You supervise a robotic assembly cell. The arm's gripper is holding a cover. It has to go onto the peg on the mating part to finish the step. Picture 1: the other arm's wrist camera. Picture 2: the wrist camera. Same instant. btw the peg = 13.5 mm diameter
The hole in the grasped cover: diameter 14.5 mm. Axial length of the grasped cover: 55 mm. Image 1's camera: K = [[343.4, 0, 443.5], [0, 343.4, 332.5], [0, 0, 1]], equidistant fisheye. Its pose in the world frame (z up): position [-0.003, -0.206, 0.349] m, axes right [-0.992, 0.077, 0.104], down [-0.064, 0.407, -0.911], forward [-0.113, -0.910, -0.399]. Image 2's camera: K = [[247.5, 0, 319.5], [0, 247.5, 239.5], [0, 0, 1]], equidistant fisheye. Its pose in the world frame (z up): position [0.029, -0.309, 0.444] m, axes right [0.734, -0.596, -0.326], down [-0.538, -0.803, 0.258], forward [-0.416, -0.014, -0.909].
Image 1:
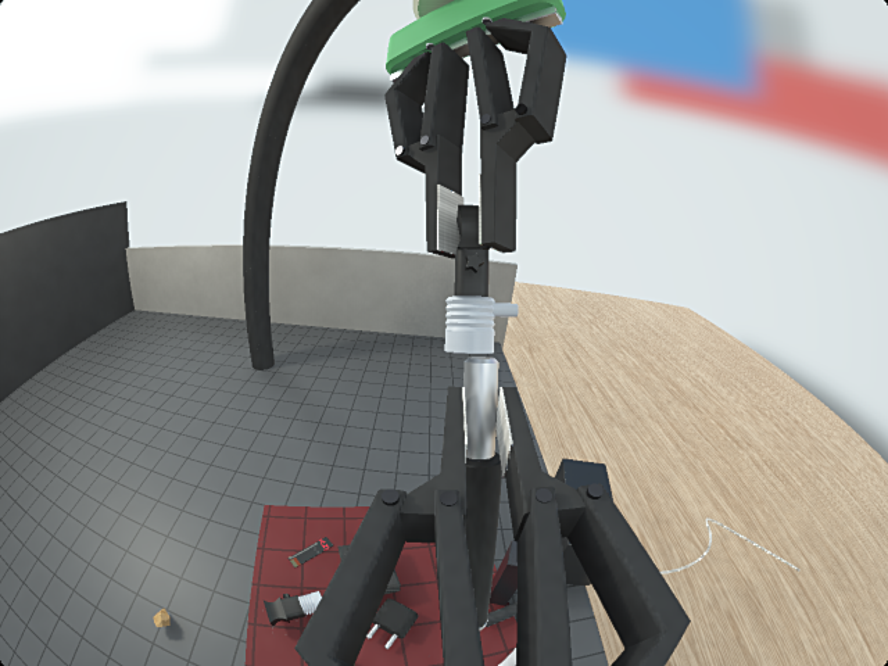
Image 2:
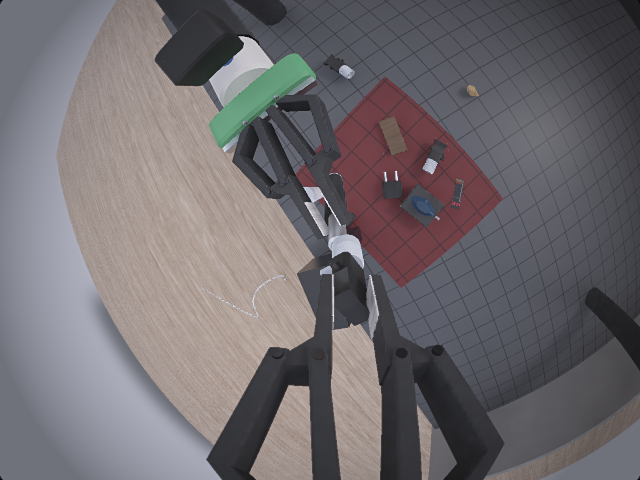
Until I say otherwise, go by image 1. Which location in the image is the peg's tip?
(481,357)

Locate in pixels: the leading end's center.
(469,352)

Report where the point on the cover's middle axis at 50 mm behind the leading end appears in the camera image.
(471,228)

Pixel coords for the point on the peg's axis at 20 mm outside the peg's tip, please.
(482,306)

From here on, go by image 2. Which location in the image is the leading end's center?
(346,246)

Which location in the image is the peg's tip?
(338,245)

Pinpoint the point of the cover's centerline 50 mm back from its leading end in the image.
(351,301)

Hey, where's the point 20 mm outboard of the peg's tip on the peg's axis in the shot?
(339,263)

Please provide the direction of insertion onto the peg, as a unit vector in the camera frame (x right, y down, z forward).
[0.03, -0.52, 0.85]

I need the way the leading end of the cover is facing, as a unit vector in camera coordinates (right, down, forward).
[0.03, -0.54, 0.84]

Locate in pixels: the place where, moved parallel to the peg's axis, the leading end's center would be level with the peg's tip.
(345,245)

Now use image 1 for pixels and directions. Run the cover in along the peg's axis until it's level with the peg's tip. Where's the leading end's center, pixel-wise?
(469,357)

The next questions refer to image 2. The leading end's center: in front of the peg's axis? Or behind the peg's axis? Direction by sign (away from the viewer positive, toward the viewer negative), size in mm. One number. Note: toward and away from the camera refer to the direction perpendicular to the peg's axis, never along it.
0.0

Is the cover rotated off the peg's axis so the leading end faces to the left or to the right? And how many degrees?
0°

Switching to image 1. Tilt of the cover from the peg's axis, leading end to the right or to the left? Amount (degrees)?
0°
